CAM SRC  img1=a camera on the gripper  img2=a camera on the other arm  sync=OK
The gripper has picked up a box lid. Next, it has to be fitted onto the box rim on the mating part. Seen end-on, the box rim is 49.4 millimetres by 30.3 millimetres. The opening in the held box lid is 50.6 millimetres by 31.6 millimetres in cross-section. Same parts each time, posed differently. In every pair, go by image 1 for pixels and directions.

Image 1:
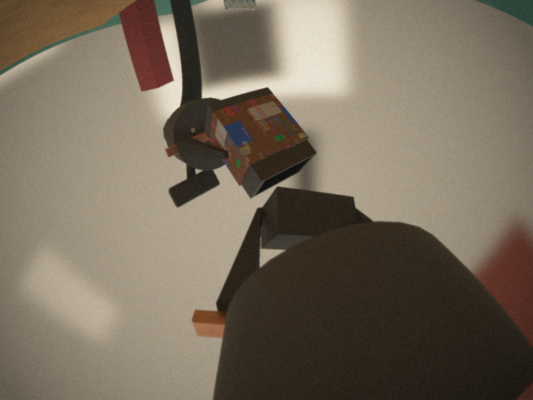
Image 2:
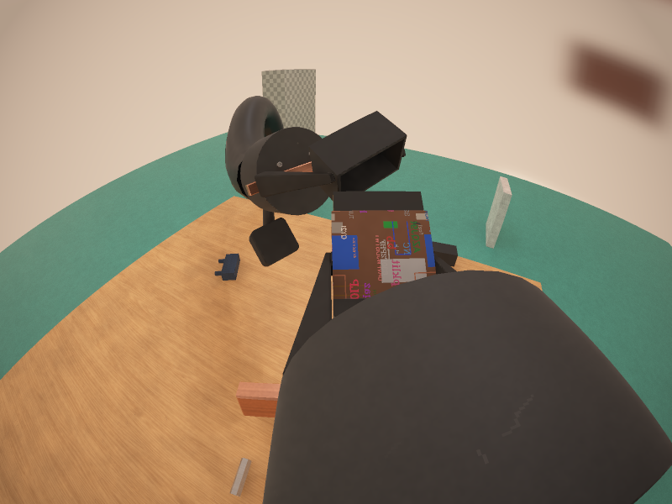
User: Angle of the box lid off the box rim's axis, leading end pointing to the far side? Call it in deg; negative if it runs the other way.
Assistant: 24
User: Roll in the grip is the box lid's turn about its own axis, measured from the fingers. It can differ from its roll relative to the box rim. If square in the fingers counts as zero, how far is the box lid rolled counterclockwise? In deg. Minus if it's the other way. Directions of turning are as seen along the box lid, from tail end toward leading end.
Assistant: -17
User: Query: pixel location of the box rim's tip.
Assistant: (283, 175)
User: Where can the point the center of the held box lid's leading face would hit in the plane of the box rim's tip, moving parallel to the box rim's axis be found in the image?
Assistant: (286, 173)

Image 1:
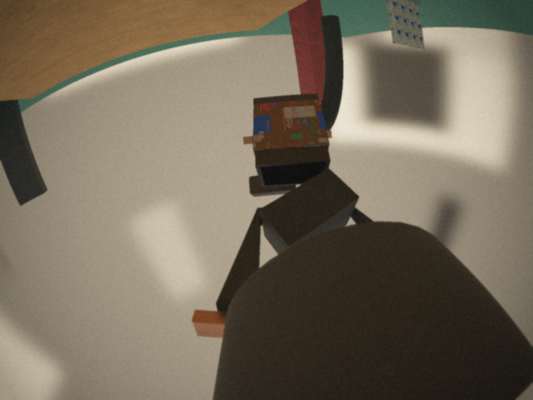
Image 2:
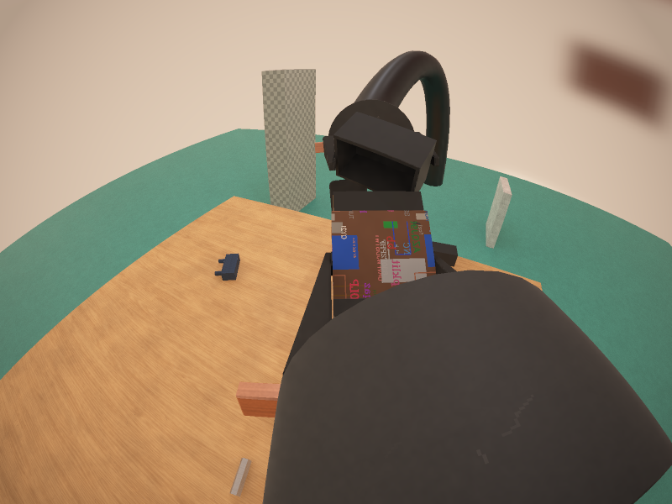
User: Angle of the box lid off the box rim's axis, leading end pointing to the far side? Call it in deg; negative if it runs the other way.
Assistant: 7
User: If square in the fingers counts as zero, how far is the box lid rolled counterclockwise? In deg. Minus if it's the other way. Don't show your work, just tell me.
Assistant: 3
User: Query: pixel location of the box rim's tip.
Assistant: (293, 174)
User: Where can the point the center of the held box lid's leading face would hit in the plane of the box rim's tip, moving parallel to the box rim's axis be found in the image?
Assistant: (293, 178)

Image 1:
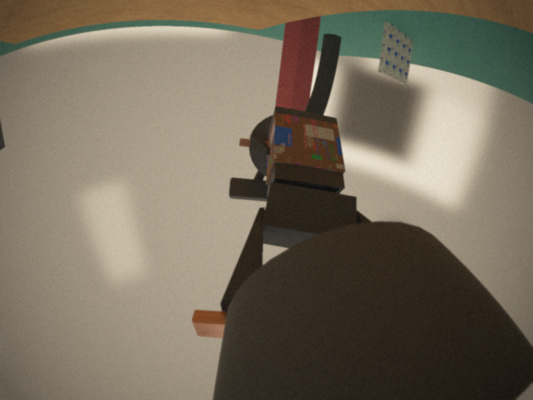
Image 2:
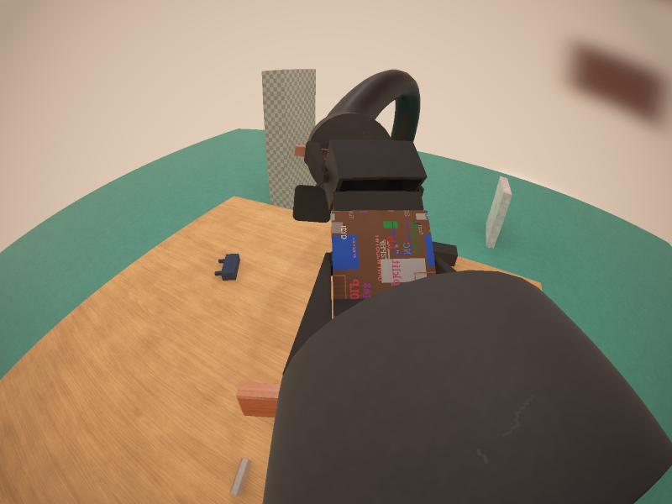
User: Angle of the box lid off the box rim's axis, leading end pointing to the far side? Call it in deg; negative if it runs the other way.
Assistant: 5
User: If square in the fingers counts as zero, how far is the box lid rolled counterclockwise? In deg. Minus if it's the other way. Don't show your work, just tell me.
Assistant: 0
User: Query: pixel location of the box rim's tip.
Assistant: (304, 193)
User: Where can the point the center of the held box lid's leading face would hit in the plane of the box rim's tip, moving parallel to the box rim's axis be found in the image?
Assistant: (309, 191)
